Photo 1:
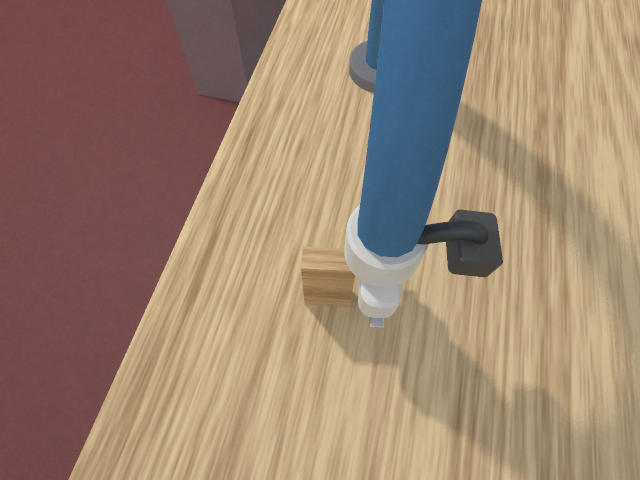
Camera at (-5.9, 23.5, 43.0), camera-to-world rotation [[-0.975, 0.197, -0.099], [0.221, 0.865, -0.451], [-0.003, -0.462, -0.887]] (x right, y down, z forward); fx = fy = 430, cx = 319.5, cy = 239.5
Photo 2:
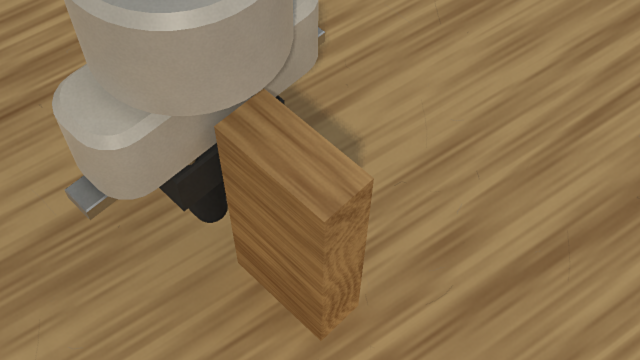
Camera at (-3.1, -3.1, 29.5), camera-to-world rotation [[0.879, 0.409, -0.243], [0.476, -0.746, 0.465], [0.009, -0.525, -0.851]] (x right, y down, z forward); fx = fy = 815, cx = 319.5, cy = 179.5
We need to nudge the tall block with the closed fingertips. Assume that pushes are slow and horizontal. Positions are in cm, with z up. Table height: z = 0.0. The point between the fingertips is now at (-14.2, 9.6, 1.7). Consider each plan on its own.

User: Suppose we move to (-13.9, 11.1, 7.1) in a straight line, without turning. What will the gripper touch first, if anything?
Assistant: Nothing

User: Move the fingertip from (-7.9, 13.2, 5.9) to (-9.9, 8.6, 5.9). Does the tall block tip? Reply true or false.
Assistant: true
